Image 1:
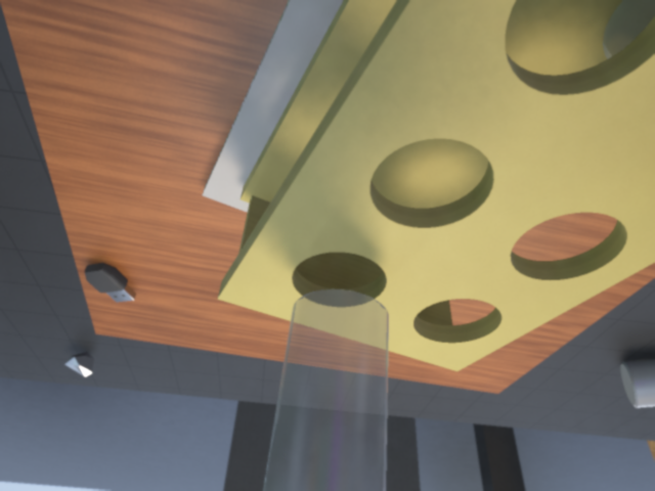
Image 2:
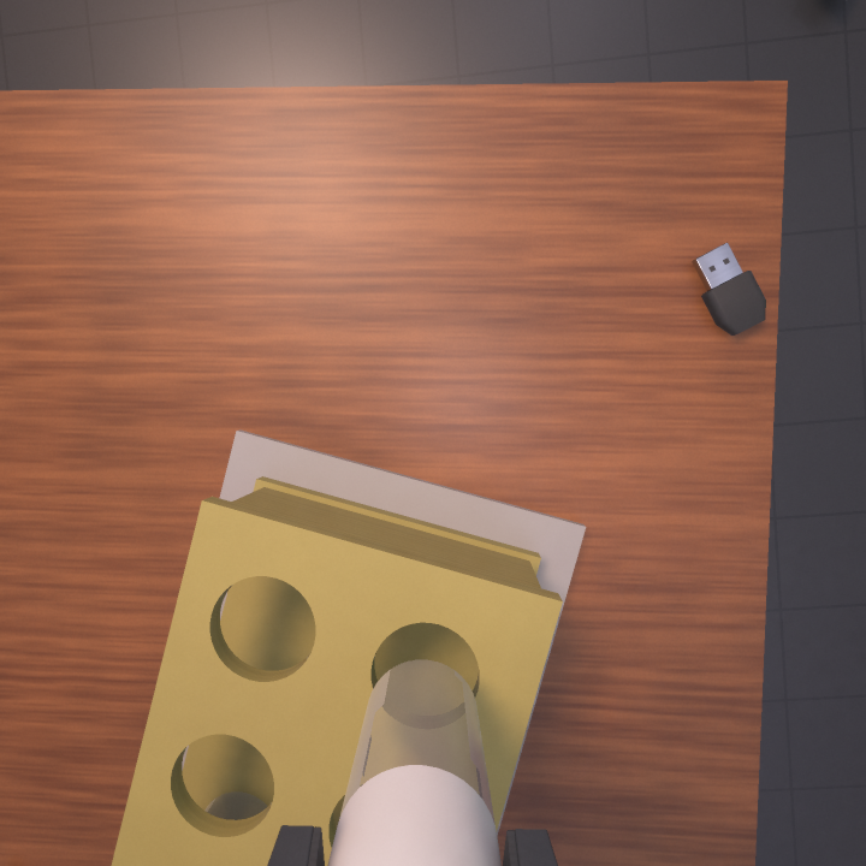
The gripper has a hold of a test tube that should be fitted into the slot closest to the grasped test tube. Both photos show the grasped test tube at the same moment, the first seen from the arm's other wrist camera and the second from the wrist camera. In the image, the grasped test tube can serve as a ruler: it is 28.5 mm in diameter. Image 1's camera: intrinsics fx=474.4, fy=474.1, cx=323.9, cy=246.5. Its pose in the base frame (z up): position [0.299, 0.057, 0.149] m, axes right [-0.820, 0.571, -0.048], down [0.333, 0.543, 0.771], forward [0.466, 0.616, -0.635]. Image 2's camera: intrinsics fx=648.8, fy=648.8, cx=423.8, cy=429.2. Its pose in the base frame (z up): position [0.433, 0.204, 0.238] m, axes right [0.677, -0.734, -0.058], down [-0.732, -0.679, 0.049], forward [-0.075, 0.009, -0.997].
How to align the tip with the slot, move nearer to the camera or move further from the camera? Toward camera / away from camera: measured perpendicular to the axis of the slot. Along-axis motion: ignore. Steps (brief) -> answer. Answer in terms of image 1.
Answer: Image 1: tip at x=340, y=312, slot at x=339, y=281
Image 2: tip at x=422, y=713, slot at x=425, y=676
Let g be the gap along the axis, d the offset away from image 1's camera, and s the offset to the right in image 1
s ≈ 0.8 mm
In image 1 it looks 9.0 mm out along the axis: 0.82 g + 0.58 d = 9.0
In image 2 it looks 9.0 mm out along the axis: 0.4 g - 0.86 d + 0.32 s = 9.0
Solving: g = 13.7 mm, d = -3.8 mm
Answer: further
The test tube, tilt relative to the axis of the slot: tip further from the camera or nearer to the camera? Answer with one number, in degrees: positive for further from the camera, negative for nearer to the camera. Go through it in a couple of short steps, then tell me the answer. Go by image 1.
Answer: If it were straight, the test tube would be seen about 58° from end-on
It's seen about 61° from end-on
Its tail end leans 61 - 58 = 3° further from the camera, so its tip points nearer to the camera
Answer: -3
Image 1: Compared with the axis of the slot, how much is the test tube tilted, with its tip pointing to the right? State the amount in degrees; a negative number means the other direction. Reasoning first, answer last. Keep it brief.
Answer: Tip at x=340, y=312
30 mm back along its center line: x=331, y=414
If it were straight, that would be at x=337, y=413
The difference has a component of 6.1 px to the left
At about 3.9 px/mm, that's 6.1 / 3.9 = 1.6 mm
Its tail end leans asin(1.6 / 30) = 3° that way, so its tip points to the right
Answer: 3
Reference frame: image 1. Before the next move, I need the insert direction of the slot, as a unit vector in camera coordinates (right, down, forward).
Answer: [0.05, -0.77, 0.64]
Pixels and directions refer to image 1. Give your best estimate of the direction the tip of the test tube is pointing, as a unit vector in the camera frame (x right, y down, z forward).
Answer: [0.10, -0.79, 0.60]
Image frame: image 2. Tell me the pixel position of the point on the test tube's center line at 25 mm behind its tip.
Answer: x=420, y=763
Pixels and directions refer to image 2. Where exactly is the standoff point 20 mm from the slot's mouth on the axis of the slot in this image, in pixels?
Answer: x=420, y=710
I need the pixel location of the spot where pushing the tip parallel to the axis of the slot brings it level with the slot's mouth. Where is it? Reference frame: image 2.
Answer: x=425, y=689
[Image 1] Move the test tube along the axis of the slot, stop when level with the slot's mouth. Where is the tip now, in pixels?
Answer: x=341, y=274
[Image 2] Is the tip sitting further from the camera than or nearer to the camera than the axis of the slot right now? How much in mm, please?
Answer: further, 3.8 mm
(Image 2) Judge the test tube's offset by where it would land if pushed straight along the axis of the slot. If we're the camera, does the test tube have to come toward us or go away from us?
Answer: toward us
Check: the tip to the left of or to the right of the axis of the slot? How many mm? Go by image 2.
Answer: right, 0.5 mm
